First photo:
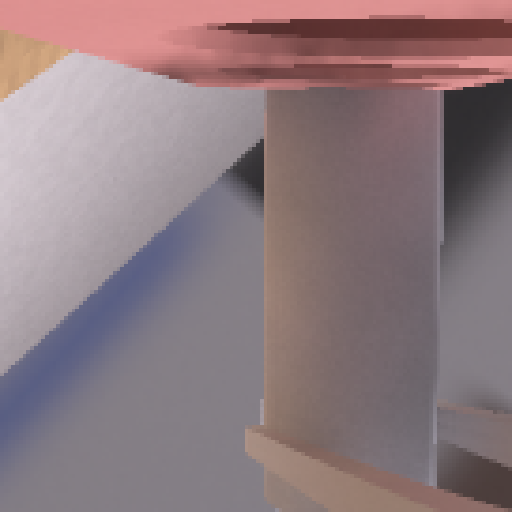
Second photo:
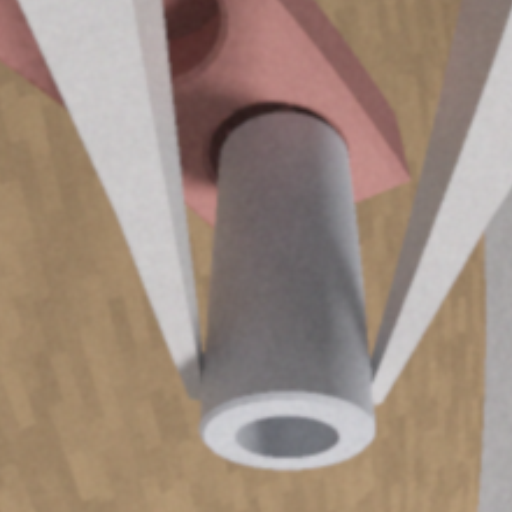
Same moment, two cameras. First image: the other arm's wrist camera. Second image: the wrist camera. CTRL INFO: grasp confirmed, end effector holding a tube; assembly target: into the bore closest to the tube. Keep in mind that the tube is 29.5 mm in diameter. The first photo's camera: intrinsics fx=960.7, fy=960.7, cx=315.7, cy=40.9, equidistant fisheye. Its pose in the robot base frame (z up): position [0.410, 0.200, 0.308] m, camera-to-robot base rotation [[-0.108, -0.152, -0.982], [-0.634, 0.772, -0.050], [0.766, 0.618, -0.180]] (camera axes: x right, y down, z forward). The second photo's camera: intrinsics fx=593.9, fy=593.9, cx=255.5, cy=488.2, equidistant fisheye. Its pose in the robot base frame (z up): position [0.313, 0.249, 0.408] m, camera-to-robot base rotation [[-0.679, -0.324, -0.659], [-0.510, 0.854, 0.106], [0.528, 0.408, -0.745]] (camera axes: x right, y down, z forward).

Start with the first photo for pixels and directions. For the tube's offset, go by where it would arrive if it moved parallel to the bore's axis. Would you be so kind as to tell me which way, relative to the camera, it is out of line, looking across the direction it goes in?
Away from the camera

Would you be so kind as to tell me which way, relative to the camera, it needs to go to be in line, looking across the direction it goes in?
Toward the camera
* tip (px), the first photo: [353, 90]
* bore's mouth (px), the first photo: [346, 85]
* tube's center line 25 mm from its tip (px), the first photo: [352, 240]
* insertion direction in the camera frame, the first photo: [0.01, -1.00, 0.08]
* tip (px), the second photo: [284, 163]
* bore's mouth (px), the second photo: [275, 159]
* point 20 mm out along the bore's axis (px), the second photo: [275, 216]
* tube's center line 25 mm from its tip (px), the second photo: [285, 238]
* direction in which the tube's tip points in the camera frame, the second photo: [0.02, -0.94, 0.33]
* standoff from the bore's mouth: 1 mm
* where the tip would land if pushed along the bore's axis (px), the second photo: [284, 160]
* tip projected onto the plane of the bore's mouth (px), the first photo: [353, 85]
